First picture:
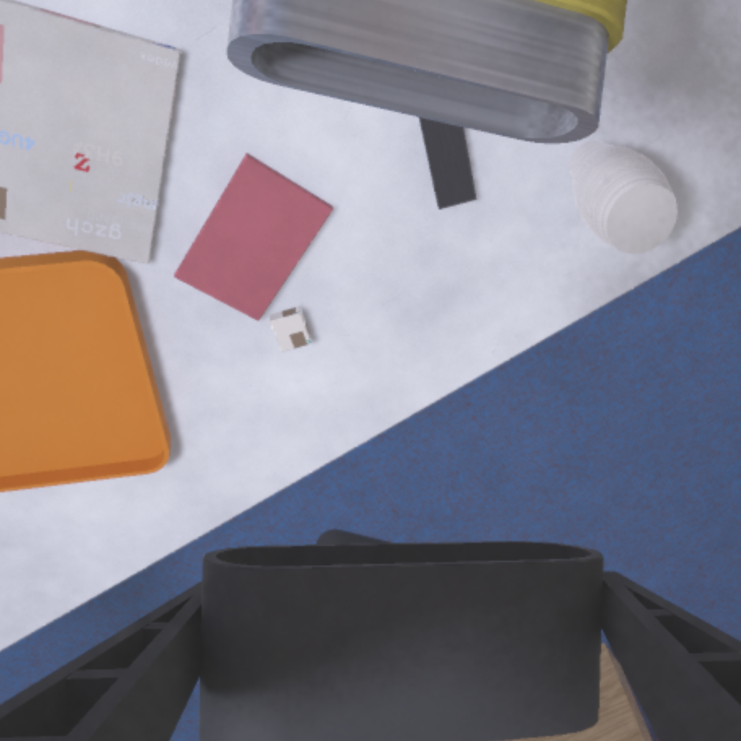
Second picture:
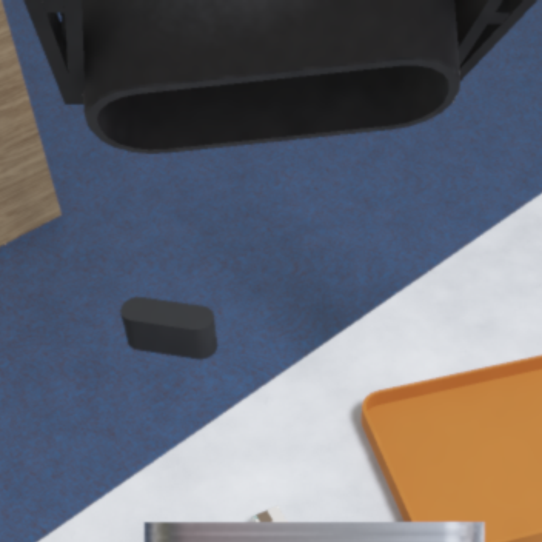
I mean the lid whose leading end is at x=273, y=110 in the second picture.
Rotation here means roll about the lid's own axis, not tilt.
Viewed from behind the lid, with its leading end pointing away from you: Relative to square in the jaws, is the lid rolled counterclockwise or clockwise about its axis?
Clockwise

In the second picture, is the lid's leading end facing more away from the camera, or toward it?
Toward
